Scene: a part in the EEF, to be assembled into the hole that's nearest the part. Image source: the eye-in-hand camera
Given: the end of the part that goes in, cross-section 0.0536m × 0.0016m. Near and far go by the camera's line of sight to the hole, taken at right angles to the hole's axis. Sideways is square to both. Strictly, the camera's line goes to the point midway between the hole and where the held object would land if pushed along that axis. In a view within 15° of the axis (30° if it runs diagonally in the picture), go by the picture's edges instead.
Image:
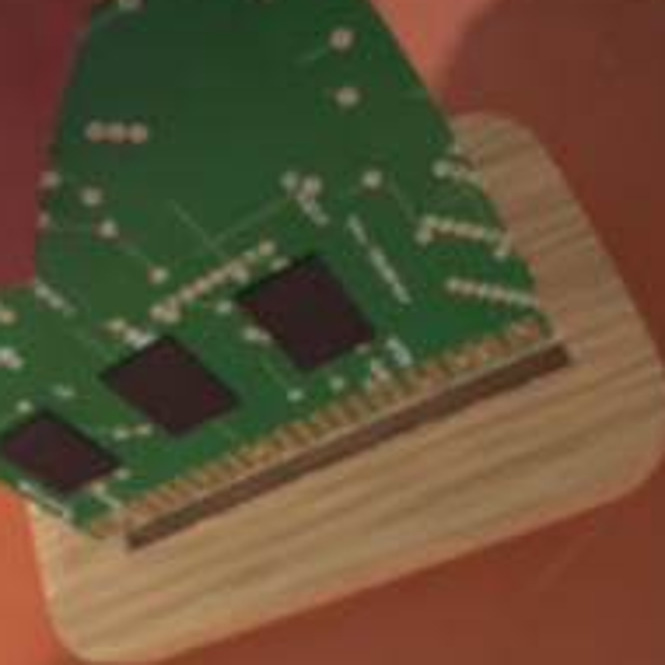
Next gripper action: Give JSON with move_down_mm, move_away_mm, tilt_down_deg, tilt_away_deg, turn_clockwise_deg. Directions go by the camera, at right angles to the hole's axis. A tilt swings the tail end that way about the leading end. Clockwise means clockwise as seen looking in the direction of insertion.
{"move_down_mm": -0.3, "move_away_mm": -0.2, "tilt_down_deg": 11, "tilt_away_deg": -14, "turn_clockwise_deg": 0}
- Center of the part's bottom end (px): [303, 441]
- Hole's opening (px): [325, 451]
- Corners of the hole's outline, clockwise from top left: [120, 532], [561, 337], [572, 361], [125, 553]
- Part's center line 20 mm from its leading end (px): [181, 323]
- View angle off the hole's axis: 27°
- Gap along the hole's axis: 5 mm
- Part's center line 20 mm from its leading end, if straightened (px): [195, 380]
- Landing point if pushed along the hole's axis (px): [322, 453]
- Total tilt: 18°
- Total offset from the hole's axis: 0 mm
